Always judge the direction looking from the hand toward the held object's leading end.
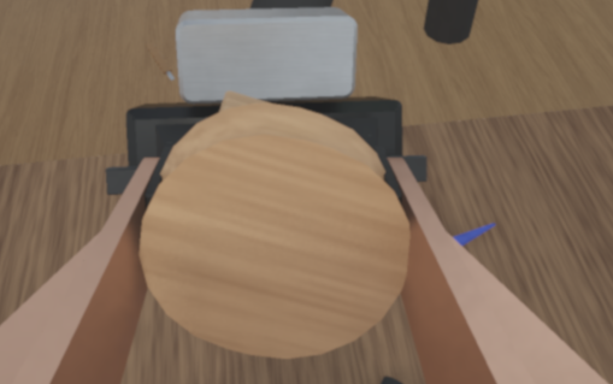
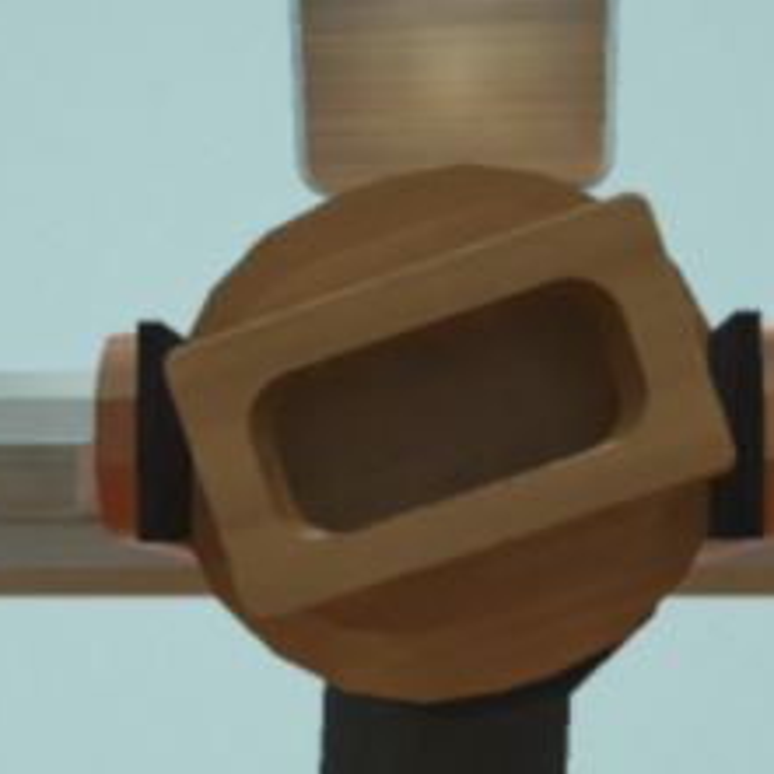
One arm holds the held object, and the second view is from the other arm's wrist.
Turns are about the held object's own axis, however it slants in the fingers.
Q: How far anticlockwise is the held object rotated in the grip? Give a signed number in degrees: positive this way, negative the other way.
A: -18
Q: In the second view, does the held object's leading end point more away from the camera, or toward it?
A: Toward
